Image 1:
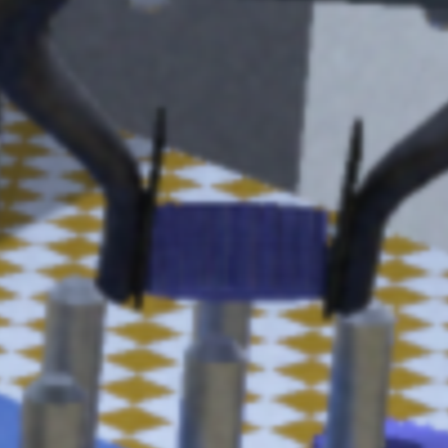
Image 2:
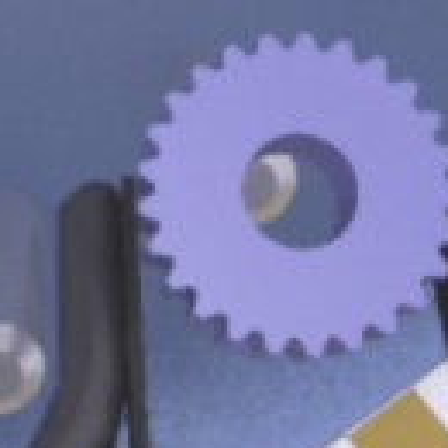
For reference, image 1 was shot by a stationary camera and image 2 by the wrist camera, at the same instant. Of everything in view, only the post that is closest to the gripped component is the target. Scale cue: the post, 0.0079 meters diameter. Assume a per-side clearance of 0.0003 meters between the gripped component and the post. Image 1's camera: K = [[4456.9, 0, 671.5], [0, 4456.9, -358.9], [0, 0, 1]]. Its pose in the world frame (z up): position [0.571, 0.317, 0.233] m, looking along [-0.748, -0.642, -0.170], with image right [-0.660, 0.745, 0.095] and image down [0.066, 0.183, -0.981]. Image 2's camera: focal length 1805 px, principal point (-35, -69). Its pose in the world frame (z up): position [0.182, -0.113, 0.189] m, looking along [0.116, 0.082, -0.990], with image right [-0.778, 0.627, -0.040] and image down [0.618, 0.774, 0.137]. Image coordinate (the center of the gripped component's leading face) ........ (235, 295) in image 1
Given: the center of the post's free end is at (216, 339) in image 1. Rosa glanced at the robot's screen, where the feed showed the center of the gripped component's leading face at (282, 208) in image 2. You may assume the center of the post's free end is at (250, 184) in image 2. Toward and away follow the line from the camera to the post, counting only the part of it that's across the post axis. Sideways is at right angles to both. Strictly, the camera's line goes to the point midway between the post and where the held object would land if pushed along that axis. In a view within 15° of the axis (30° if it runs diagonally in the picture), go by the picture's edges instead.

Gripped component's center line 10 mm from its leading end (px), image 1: (237, 215)
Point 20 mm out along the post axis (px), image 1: (229, 187)
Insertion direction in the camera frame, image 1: [-0.09, 0.98, 0.17]
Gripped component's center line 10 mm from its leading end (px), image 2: (299, 192)
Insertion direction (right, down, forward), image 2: [0.04, -0.14, 0.99]
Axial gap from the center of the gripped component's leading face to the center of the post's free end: 6.0 mm
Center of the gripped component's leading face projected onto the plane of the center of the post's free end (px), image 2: (272, 187)
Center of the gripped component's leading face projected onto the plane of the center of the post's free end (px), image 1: (231, 340)

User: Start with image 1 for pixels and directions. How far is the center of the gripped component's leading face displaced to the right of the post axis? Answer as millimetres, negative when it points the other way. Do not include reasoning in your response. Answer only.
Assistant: 1.8

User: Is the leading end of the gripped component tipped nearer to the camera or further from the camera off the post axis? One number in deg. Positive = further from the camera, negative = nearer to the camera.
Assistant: -23

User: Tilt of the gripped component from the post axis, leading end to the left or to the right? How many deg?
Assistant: Right, 3°
